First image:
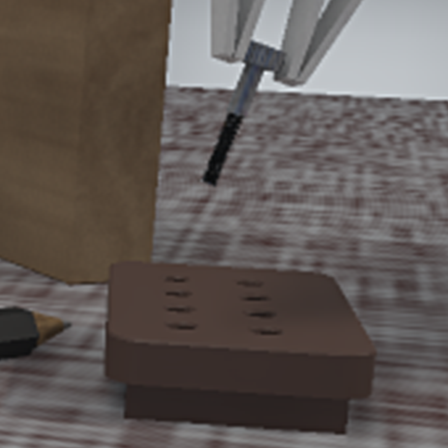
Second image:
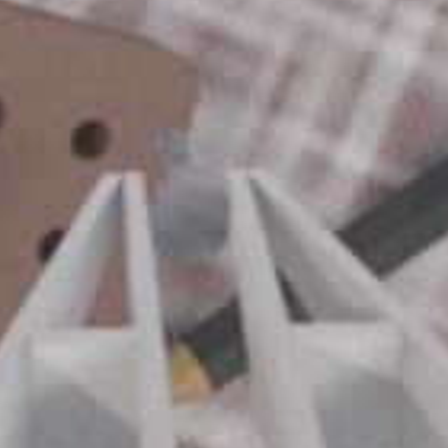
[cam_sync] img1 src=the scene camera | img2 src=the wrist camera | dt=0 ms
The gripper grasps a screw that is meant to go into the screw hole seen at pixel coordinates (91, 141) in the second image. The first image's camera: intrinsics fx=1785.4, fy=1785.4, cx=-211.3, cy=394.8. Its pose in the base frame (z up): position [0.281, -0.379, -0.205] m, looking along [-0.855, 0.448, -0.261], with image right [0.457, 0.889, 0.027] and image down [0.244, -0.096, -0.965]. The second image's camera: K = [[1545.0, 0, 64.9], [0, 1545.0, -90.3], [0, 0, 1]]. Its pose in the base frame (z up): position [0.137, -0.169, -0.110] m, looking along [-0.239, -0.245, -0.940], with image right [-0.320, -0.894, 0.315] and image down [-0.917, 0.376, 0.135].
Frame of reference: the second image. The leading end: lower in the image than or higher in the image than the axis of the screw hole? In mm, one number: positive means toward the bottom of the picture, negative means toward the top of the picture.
-6.1
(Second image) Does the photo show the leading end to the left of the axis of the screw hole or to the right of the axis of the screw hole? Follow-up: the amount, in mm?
0.1 mm right
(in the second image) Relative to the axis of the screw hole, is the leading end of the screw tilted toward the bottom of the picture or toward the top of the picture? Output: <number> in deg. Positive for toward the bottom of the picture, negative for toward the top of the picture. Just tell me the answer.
-1
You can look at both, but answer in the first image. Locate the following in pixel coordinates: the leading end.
[207, 184]
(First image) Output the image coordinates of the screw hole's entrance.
[181, 325]
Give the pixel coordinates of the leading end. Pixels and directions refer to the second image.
[170, 144]
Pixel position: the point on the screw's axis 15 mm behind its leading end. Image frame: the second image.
[182, 199]
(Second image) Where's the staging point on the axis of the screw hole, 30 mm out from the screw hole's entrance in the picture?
[200, 232]
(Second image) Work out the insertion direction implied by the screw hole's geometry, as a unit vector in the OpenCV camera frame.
[-0.31, -0.13, 0.94]
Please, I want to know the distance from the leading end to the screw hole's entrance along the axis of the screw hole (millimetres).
22.5
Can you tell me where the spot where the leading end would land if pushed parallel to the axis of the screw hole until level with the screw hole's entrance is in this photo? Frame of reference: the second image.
[92, 87]
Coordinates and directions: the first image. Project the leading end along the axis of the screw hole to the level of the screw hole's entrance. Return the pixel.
[194, 334]
